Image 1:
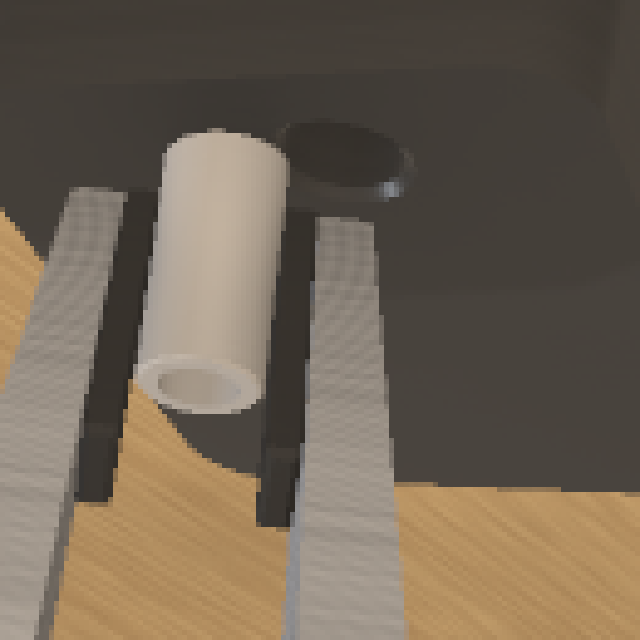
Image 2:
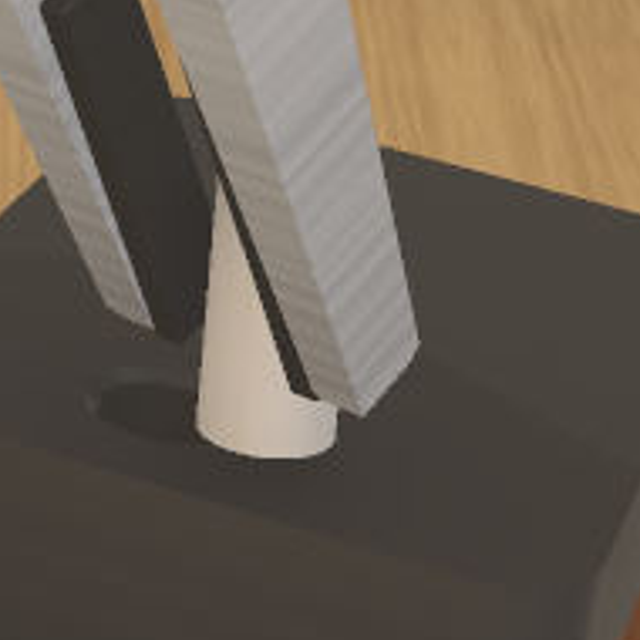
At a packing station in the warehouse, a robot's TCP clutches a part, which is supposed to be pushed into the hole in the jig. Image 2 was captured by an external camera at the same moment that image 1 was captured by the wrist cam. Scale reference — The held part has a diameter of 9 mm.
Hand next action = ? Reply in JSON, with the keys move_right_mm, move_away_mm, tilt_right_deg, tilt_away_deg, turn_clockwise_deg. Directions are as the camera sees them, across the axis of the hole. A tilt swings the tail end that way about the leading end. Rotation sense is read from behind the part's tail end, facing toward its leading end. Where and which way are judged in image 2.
{"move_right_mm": -6.7, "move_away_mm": 4.4, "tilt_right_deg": 4, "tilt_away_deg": -3, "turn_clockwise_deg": 0}
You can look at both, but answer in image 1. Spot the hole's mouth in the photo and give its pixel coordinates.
(340, 162)
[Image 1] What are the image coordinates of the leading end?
(226, 164)
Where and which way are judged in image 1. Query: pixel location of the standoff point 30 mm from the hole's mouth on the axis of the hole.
(262, 541)
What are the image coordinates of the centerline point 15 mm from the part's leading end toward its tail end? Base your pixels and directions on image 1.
(203, 348)
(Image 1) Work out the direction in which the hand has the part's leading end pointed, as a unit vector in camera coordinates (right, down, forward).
[0.15, -0.90, 0.41]
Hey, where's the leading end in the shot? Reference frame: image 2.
(265, 429)
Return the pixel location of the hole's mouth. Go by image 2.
(165, 404)
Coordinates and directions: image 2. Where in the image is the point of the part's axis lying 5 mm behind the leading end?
(272, 356)
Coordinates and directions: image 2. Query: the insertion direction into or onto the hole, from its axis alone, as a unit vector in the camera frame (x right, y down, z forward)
[-0.13, 0.96, 0.23]
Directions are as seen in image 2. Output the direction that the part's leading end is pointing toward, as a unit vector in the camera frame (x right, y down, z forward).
[-0.07, 0.98, 0.18]
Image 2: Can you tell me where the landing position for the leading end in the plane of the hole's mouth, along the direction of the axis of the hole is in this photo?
(261, 452)
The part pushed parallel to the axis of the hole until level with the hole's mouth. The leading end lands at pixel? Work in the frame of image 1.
(231, 144)
